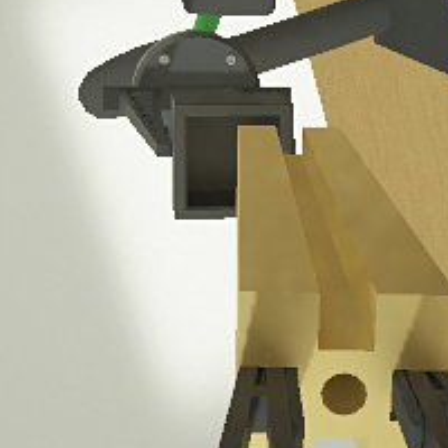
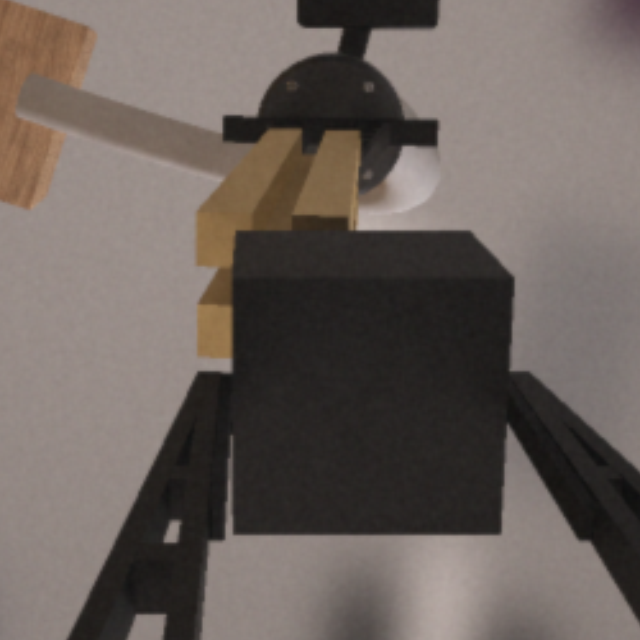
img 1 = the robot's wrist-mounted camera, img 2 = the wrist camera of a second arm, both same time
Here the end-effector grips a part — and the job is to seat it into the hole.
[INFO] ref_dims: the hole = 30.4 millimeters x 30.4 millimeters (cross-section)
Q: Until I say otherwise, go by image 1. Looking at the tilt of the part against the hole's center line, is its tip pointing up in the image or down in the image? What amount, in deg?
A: 0°

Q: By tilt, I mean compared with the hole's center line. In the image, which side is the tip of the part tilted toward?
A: Right
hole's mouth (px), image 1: [234, 162]
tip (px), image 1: [287, 175]
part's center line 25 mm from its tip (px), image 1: [293, 199]
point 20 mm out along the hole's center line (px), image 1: [242, 177]
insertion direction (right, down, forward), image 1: [-0.12, -0.17, 0.98]
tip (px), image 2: [271, 288]
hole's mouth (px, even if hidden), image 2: [350, 340]
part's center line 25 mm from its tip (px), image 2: [284, 253]
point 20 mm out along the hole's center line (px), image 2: [338, 300]
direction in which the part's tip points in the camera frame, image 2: [-0.13, 0.16, -0.98]
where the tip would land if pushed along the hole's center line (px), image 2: [274, 333]
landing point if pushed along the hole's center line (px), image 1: [273, 157]

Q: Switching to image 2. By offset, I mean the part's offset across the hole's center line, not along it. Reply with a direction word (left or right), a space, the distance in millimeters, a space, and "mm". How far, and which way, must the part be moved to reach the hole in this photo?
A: right 12.5 mm

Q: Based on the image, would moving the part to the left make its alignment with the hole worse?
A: Yes
